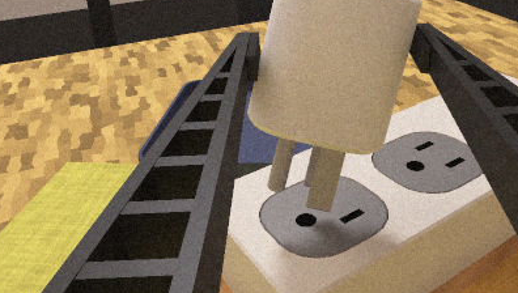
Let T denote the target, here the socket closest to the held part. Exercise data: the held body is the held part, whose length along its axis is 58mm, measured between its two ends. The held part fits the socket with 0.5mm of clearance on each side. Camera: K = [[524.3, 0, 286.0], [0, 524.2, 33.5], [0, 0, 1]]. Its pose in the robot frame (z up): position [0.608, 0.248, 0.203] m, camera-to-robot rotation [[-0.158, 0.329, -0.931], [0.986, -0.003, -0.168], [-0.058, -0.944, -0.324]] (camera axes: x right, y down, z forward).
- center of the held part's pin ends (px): [297, 193]
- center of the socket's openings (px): [323, 211]
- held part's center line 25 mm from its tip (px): [319, 104]
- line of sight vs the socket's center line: 52 degrees
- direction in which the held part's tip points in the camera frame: [-0.23, 0.96, 0.13]
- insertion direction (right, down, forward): [0.06, 0.94, 0.32]
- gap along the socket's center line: 10.0 mm
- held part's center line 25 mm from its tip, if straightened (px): [291, 108]
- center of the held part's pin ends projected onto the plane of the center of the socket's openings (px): [299, 225]
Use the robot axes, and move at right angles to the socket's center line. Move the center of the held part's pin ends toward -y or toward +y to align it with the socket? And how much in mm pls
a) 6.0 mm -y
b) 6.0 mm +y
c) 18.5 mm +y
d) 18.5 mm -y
b
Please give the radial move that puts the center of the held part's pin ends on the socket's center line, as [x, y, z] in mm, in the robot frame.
[-6.1, 6.0, 0.0]
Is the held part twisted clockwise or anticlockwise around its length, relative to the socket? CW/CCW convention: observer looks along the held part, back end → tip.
clockwise
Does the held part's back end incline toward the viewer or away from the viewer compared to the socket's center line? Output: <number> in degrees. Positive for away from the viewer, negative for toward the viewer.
12
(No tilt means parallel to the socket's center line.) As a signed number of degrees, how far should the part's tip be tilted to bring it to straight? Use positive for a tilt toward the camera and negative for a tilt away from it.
-12°
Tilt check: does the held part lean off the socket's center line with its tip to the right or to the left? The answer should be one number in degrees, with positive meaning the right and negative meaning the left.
-17
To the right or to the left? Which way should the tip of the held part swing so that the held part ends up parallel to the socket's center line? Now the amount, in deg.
17 degrees right
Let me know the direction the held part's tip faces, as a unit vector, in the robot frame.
[0.23, -0.25, -0.94]
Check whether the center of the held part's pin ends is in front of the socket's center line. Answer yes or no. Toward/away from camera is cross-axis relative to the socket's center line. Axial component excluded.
yes
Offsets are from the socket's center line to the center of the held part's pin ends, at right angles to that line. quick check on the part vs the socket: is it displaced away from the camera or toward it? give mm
toward the camera, 5.2 mm
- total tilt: 20 degrees
